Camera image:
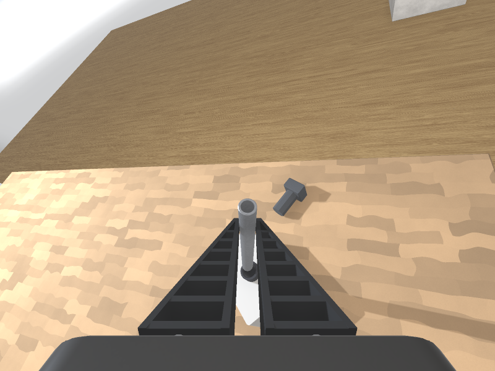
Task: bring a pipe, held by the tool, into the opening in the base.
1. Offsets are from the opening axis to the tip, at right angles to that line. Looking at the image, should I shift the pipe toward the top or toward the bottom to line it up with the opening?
Shift it toward the bottom of the image.
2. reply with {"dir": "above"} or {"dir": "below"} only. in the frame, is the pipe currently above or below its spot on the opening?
{"dir": "above"}
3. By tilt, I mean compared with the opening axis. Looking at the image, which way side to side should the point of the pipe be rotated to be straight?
Right
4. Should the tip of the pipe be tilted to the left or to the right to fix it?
The tip should be tilted to the right.
